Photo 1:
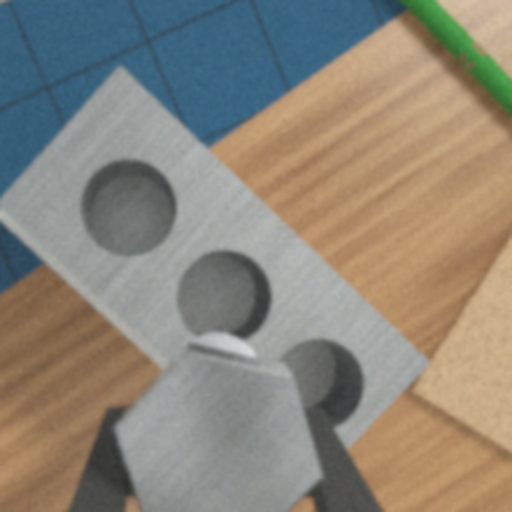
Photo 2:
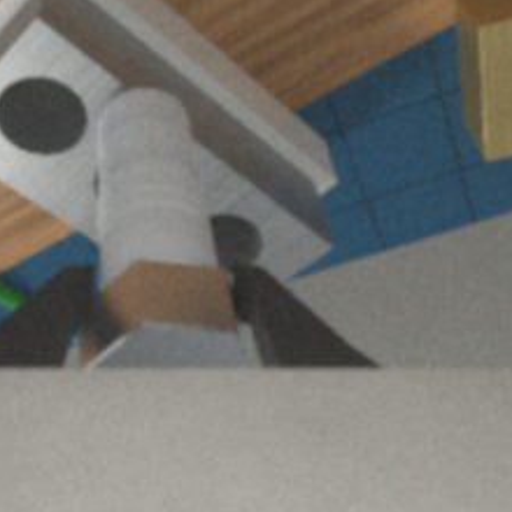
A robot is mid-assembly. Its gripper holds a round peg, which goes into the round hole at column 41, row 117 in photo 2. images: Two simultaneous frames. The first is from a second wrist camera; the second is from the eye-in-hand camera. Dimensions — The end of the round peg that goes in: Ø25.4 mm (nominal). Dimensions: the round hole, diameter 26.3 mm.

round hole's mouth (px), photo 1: (317, 385)
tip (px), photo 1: (215, 379)
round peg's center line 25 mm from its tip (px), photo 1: (216, 393)
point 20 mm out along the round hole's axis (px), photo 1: (335, 397)
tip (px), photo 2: (143, 127)
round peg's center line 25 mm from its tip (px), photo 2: (149, 182)
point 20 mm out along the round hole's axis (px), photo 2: (30, 159)
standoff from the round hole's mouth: 2.2 mm
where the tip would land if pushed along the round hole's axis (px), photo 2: (143, 123)
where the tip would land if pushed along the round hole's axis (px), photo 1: (215, 377)
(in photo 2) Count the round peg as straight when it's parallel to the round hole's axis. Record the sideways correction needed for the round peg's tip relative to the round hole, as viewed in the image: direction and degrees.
Right, 5°
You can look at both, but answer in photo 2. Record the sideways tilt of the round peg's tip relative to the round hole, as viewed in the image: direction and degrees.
Left, 5°
